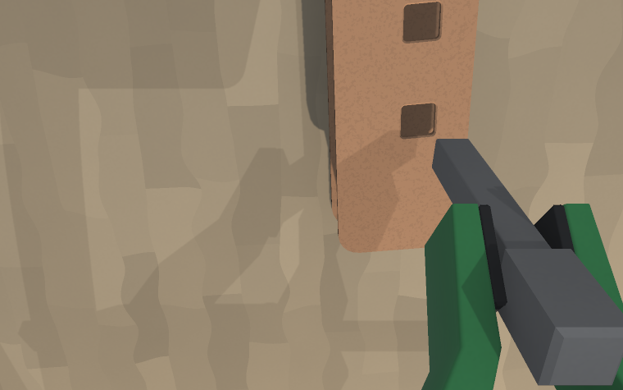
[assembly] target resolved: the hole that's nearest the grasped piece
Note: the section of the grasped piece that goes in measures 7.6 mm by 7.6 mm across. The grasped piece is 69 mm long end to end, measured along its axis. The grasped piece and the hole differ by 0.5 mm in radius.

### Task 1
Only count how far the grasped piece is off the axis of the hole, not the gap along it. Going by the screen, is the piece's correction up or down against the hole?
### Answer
The correction is up on the screen.

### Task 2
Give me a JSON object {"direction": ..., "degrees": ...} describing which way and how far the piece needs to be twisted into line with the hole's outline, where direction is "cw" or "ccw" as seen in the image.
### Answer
{"direction": "ccw", "degrees": 5}

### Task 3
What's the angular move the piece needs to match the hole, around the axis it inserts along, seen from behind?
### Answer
5 degrees counterclockwise

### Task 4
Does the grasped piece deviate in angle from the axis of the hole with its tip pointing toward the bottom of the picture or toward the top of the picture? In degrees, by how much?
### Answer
0 deg

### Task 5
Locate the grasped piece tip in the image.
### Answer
(450, 153)

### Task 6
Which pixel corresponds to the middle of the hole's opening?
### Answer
(418, 120)

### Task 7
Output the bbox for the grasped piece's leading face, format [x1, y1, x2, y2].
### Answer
[431, 138, 469, 168]

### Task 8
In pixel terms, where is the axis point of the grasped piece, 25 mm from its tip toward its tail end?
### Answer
(484, 206)

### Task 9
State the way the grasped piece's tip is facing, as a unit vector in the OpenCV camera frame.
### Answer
[0.00, -0.49, 0.87]

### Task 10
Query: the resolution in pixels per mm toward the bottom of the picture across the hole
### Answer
3.7

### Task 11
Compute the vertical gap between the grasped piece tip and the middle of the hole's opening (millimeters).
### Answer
17.5

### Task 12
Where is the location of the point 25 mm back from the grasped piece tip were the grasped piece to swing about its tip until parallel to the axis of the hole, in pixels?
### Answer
(484, 206)

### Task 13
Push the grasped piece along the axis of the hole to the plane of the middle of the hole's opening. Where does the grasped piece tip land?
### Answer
(431, 124)
